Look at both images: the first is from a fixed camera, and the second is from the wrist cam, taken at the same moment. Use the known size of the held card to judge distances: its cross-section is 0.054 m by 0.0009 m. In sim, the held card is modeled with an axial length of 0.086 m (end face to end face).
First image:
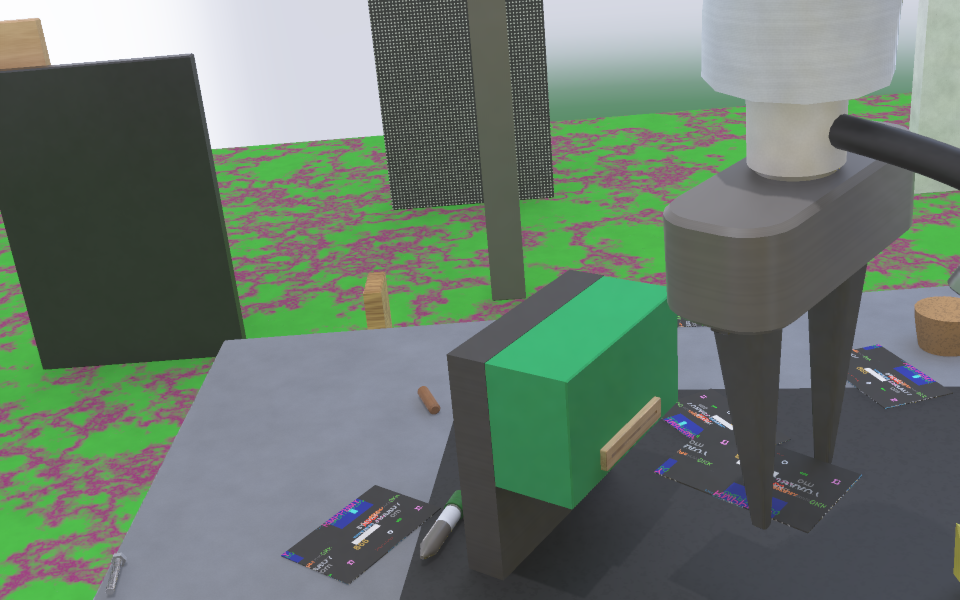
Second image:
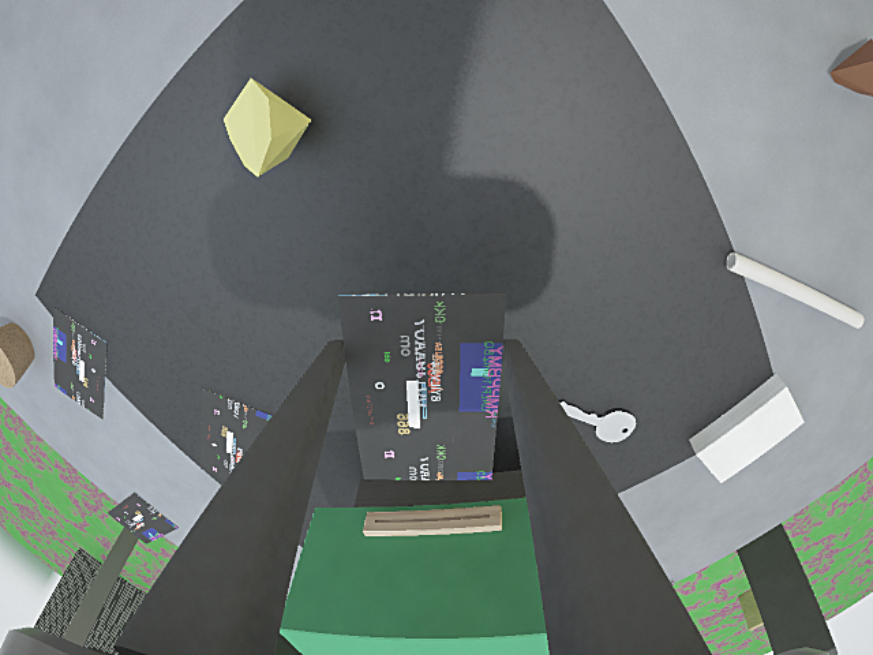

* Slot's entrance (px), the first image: (635, 433)
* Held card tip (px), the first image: (683, 447)
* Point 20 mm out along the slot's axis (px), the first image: (668, 441)
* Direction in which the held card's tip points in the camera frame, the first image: [-0.72, -0.22, 0.66]
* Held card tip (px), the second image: (427, 479)
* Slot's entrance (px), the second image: (431, 519)
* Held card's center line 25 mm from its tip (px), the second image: (425, 437)
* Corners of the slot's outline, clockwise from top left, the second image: (376, 519), (488, 514), (488, 517), (375, 522)
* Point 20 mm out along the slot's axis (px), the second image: (422, 493)
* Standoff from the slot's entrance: 31 mm
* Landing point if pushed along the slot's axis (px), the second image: (439, 522)
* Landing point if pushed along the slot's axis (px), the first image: (631, 434)
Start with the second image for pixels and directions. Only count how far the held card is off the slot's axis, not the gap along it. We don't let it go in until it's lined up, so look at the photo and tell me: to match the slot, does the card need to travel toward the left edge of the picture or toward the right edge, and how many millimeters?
Toward the left edge, 4 mm
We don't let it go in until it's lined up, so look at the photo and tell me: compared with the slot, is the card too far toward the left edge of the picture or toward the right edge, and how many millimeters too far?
Toward the right edge, 4 mm
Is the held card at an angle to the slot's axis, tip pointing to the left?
Yes
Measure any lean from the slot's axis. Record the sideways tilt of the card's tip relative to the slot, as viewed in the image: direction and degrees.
Left, 9.1°
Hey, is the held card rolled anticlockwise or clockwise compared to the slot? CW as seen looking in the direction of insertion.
Anticlockwise
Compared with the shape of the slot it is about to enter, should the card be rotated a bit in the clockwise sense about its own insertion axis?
Yes
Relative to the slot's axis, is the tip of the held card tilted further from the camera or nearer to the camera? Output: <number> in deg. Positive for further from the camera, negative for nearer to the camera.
+2.4
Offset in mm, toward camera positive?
3 mm
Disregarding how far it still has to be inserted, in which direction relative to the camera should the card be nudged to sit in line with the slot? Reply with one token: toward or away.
away
